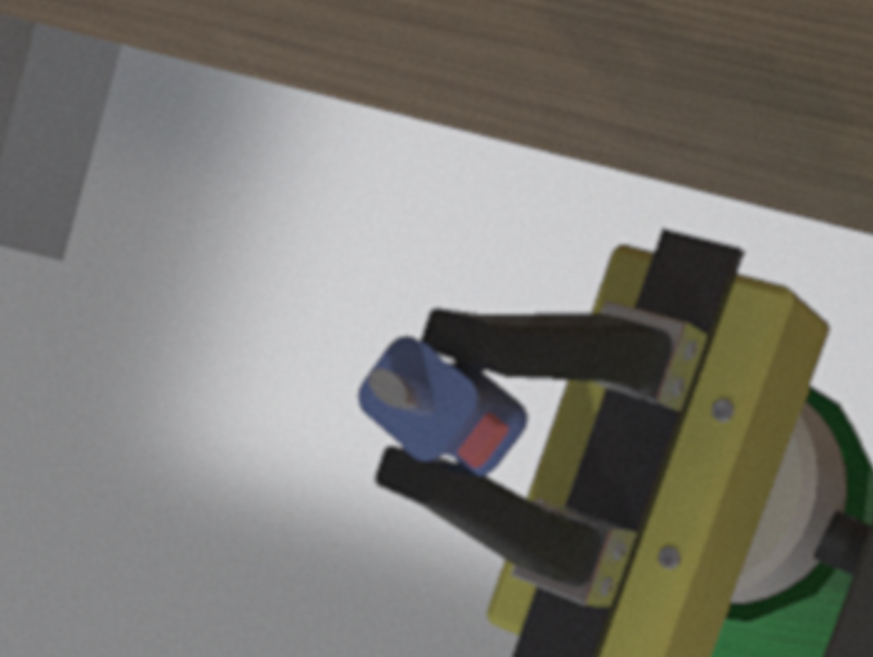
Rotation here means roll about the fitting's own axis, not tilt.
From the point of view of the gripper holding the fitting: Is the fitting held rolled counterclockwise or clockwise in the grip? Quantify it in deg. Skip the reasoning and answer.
19° counterclockwise
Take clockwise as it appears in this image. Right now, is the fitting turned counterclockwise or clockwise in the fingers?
clockwise
